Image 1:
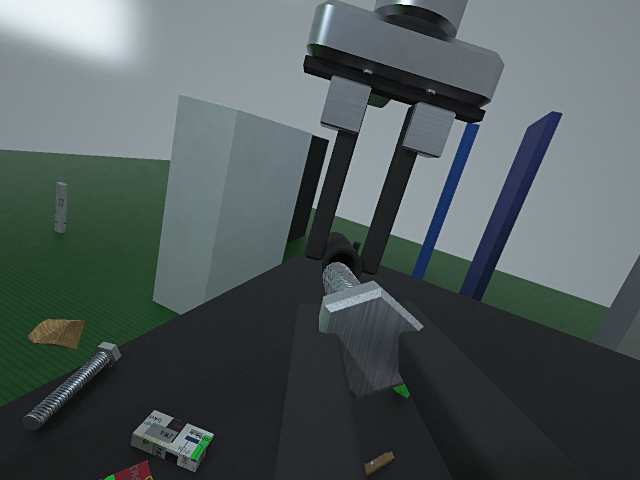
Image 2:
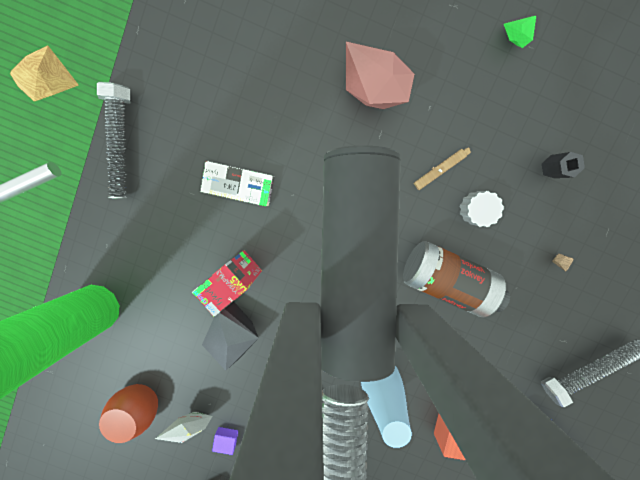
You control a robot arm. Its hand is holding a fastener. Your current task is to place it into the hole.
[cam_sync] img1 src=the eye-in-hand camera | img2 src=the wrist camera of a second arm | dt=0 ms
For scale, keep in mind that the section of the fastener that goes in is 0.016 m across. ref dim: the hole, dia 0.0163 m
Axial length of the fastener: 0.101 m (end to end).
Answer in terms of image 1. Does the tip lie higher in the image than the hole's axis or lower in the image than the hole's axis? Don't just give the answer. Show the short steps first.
Tip at (336, 276), hole at (342, 267)
Gap along the axis ≈ 10.2 mm
Pushed straight in, it lands at (335, 271)
Its miss has a component of 4.1 px toward the bottom of the picture
Scale that way ≈ 1.69 px/mm
Offset = 4.1 / 1.69 = 2.4 mm
=> lower
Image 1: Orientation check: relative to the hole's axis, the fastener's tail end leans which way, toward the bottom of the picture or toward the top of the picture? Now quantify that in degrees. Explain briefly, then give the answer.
Tip at (336, 276)
50 mm back along its center line: (346, 297)
If it were straight, that would be at (346, 309)
The difference has a component of 11.7 px toward the top of the picture
At about 2.43 px/mm, that's 11.7 / 2.43 = 4.8 mm
Its tail end leans asin(4.8 / 50) = 6° that way, so its tip points toward the bottom of the picture
=> 6° up
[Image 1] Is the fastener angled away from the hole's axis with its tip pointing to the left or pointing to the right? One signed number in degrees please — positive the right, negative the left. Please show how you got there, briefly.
Tip at (336, 276)
50 mm back along its center line: (346, 297)
If it were straight, that would be at (346, 309)
The difference has a component of 0.4 px to the right
At about 2.53 px/mm, that's 0.4 / 2.53 = 0.2 mm
Its tail end leans asin(0.2 / 50) = 0° that way
=> 0
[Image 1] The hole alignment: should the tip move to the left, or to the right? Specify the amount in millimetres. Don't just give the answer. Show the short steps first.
Tip at (336, 276), hole at (342, 267)
Gap along the axis ≈ 10.2 mm
Pushed straight in, it lands at (335, 271)
Its miss has a component of 6.7 px to the left
Scale that way ≈ 1.74 px/mm
Offset = 6.7 / 1.74 = 3.9 mm
=> 3.9 mm right
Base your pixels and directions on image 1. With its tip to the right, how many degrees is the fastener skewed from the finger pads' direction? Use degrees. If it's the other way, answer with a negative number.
0
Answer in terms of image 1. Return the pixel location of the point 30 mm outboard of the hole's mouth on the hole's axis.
(347, 282)
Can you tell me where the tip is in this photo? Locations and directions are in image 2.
(344, 392)
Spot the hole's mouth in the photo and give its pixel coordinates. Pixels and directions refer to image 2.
(356, 365)
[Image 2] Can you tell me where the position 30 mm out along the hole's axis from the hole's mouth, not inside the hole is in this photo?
(353, 459)
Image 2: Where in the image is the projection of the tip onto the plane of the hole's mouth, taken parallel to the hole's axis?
(345, 361)
